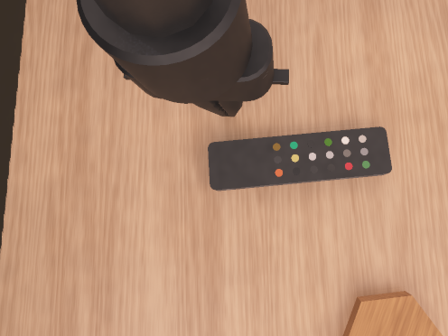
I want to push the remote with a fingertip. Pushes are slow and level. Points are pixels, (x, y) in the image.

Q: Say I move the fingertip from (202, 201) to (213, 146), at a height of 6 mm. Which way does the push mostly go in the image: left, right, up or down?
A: up

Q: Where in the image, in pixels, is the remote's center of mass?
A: (299, 159)

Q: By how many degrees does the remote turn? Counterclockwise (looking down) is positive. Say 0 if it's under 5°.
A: -20
